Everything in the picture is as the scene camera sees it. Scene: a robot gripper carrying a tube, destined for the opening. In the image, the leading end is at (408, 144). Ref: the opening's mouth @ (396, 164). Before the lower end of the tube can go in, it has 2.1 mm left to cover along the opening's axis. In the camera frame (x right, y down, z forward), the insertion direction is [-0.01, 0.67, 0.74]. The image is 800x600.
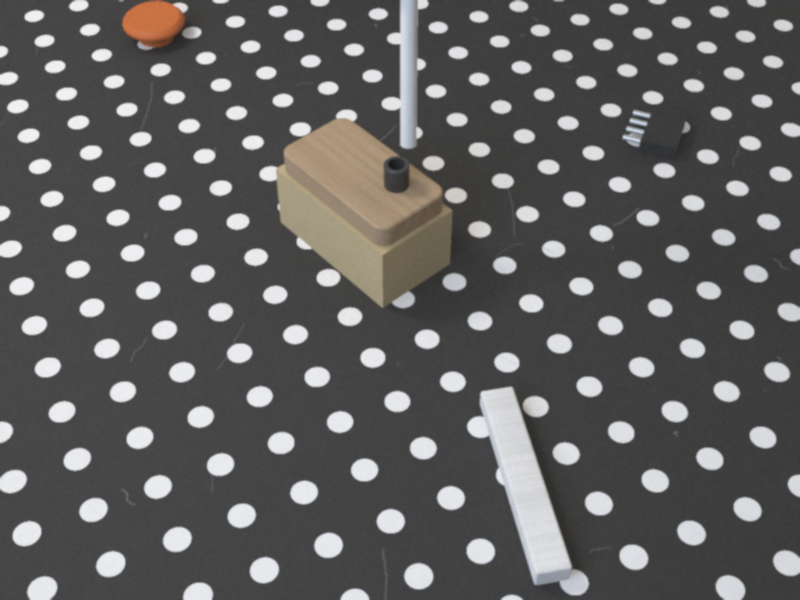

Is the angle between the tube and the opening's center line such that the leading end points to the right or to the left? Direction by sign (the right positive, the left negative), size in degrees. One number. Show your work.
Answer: Leading end at (408, 144)
50 mm back along its center line: (409, 51)
If it were straight, that would be at (409, 62)
The difference has a component of 0.4 px to the left
At about 2.13 px/mm, that's 0.4 / 2.13 = 0.2 mm
Its top leans asin(0.2 / 50) = 0° that way
Answer: 0

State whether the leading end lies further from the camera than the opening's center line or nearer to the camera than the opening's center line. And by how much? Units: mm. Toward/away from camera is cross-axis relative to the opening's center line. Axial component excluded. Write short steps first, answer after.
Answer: Leading end at (408, 144), opening at (396, 164)
Gap along the axis ≈ 2.1 mm
Pushed straight in, it lands at (408, 147)
Its miss has a component of 16.4 px further from the camera
Scale that way ≈ 1.34 px/mm
Offset = 16.4 / 1.34 = 12.2 mm
Answer: further, 12.2 mm

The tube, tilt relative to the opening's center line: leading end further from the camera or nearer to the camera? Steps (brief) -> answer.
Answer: Leading end at (408, 144)
50 mm back along its center line: (409, 51)
If it were straight, that would be at (409, 62)
The difference has a component of 13.0 px further from the camera
At about 1.3 px/mm, that's 13.0 / 1.3 = 10.0 mm
Its top leans asin(10.0 / 50) = 12° that way, so its leading end points nearer to the camera
Answer: nearer

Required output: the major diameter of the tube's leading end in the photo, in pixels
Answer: 16 px

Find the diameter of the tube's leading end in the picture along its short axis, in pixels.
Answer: 8 px

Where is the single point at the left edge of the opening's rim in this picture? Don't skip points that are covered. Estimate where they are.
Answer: (387, 164)

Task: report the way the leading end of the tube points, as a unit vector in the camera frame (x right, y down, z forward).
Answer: [0.00, 0.81, 0.59]

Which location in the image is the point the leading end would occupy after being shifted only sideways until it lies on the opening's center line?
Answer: (396, 160)
